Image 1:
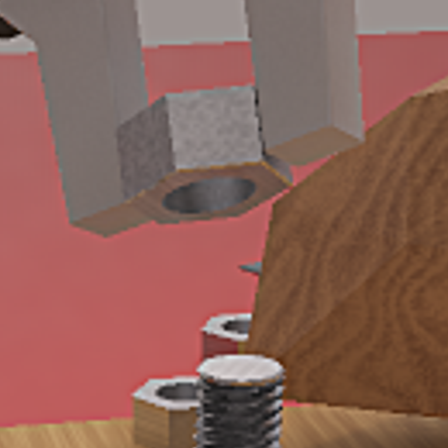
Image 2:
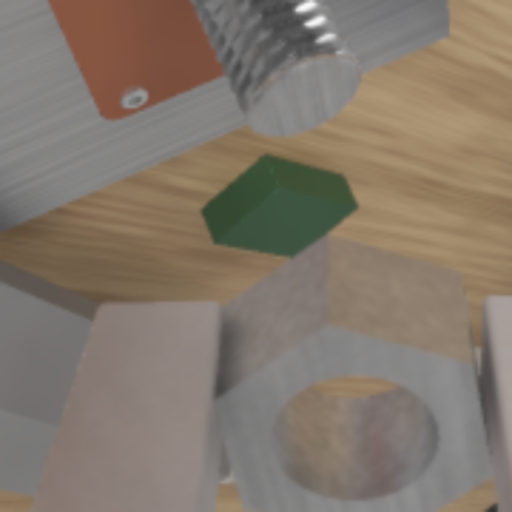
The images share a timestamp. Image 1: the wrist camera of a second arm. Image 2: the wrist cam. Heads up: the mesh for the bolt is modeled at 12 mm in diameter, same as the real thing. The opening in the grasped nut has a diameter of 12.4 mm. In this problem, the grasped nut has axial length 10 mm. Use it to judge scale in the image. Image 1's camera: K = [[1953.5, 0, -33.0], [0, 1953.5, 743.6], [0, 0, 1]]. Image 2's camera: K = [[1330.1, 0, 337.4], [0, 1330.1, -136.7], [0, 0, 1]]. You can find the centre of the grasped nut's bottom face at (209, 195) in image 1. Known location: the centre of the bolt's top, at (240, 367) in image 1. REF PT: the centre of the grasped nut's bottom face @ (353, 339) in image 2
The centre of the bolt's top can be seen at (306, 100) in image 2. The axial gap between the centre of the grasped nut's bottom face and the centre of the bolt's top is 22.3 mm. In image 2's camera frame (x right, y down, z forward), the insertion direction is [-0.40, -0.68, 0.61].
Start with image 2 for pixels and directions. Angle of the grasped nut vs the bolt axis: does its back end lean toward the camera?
Yes

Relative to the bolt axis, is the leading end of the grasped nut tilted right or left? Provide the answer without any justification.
Right
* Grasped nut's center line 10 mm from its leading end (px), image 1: (199, 121)
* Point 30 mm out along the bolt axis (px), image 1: (249, 137)
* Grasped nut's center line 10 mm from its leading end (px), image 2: (355, 437)
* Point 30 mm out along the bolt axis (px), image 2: (455, 401)
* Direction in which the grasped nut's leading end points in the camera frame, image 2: [0.00, -0.40, 0.92]
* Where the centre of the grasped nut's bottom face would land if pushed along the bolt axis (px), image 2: (252, 120)
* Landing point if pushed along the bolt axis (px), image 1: (204, 361)

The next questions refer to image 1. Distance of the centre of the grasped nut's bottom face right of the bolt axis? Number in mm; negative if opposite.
-4.9

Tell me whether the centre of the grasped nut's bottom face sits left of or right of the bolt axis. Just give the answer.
Left

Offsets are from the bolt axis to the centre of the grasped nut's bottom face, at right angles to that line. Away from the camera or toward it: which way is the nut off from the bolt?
away
